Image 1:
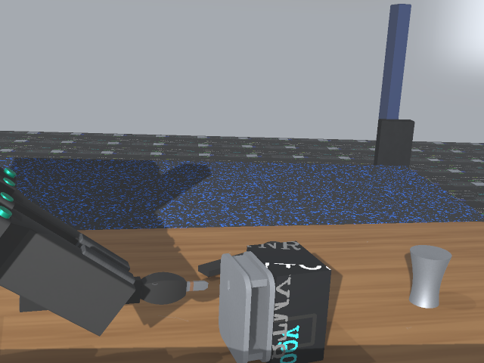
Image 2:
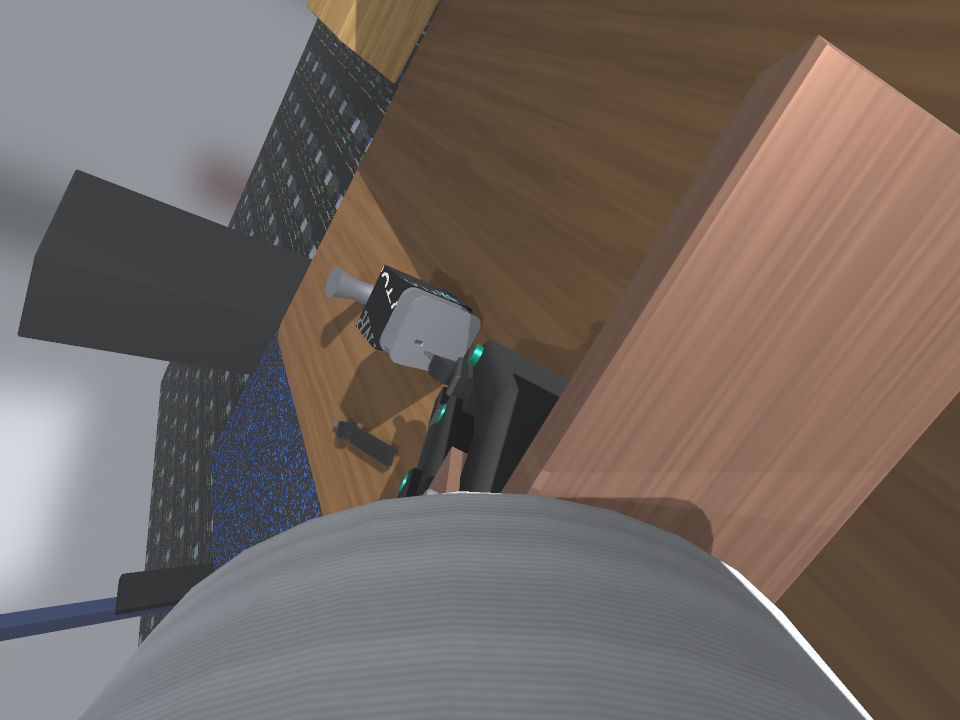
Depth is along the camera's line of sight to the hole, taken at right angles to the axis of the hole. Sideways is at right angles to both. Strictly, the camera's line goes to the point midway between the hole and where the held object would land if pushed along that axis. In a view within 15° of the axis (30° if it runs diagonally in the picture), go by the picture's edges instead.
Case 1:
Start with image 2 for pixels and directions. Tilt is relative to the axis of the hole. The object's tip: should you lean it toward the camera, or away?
toward
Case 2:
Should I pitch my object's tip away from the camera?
No.
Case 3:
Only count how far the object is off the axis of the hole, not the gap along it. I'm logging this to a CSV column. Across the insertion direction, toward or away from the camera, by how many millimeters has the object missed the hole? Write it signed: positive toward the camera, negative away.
1
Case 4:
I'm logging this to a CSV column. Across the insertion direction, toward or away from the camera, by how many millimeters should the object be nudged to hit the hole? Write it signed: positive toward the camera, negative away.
-1
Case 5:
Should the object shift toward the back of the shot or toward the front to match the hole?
Toward the back
